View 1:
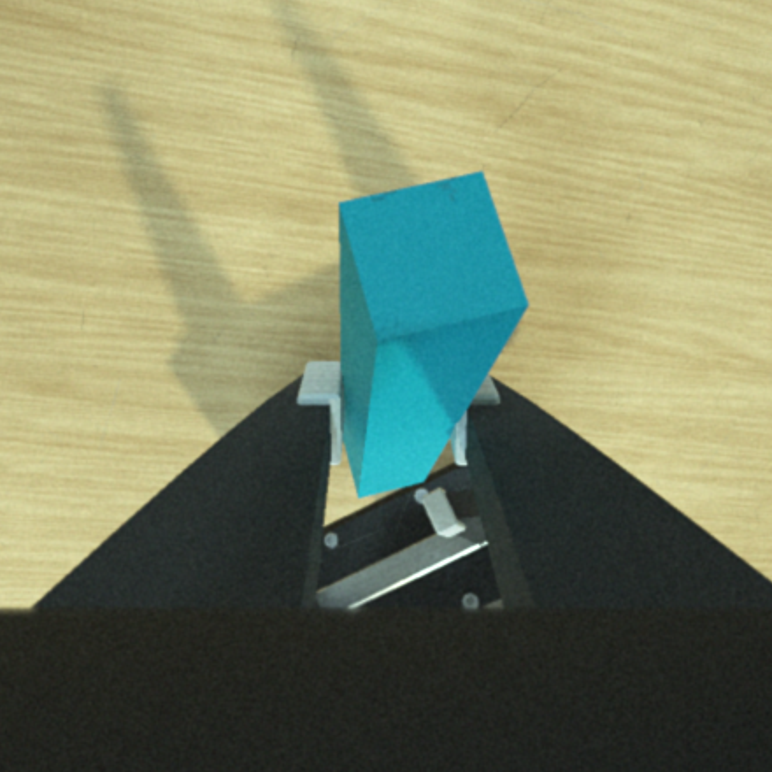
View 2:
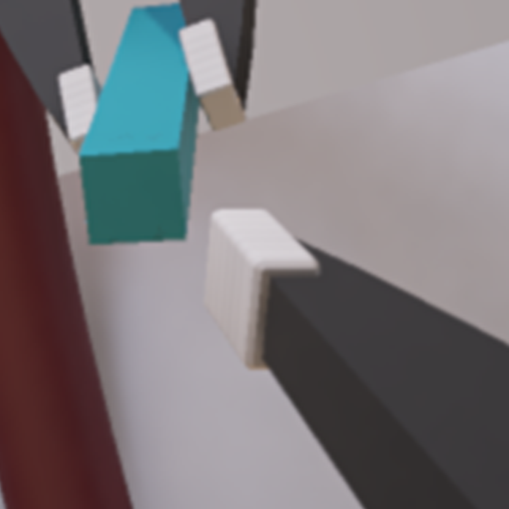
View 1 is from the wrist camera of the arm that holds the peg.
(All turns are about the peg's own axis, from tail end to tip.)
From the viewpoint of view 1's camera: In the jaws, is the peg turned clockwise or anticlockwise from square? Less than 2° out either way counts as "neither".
anticlockwise
